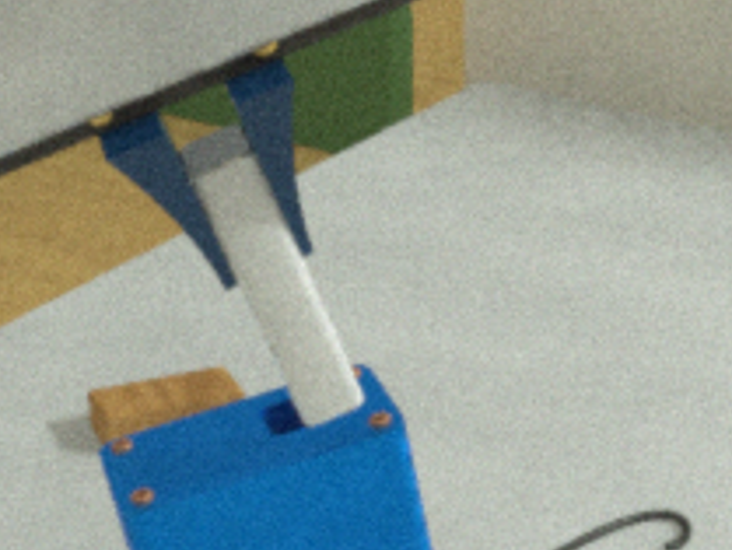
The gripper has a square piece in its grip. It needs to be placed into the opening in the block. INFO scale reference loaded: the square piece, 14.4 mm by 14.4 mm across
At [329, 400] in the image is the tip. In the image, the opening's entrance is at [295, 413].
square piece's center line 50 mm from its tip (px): [250, 226]
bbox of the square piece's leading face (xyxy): [296, 372, 363, 428]
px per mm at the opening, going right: 4.3
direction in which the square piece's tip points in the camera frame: [0.26, 0.73, 0.63]
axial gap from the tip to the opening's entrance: 9.4 mm
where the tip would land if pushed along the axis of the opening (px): [337, 435]

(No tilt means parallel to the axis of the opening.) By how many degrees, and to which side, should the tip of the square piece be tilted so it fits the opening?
9° to the left

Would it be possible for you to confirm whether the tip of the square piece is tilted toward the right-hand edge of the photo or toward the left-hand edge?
It is tilted toward the right-hand edge.

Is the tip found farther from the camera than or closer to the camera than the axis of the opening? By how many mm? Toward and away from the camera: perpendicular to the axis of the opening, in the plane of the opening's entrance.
closer, 14.0 mm

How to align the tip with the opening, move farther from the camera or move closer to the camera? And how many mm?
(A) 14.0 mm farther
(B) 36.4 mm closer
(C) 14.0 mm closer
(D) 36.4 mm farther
A

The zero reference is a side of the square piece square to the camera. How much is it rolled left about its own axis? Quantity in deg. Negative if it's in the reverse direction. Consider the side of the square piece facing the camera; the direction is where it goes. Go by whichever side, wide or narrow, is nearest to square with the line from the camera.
+1

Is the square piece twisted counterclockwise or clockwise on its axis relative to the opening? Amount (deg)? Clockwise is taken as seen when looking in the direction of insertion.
clockwise, 4°

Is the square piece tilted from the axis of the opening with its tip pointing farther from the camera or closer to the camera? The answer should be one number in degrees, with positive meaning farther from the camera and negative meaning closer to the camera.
+8

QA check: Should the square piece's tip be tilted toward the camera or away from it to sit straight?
The tip should be tilted 8° toward the camera.
